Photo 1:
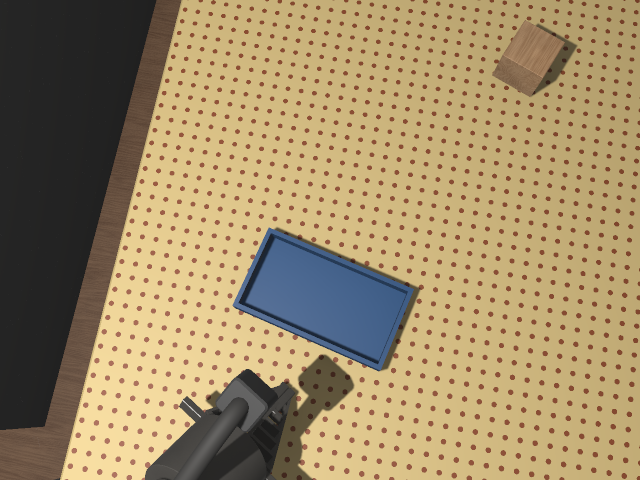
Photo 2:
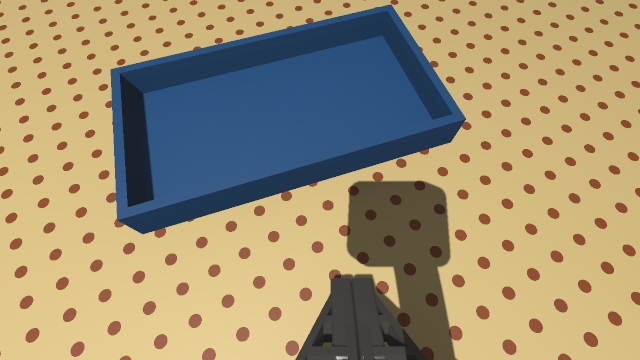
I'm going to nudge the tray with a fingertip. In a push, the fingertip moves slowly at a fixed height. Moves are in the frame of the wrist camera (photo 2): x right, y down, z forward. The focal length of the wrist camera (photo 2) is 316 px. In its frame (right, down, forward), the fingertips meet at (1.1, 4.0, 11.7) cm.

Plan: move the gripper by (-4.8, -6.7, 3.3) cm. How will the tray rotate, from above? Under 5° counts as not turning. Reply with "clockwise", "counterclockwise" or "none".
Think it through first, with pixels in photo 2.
The push goes from (350, 287) to (242, 123).
In photo 2, it goes mostly up.
The center of mass is at (282, 110).
The push's line passes left of the center of mass.
Pushing up, left of the center of mass, turns it clockwise.
Answer: clockwise

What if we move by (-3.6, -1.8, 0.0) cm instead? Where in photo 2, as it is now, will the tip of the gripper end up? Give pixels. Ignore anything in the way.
(254, 238)
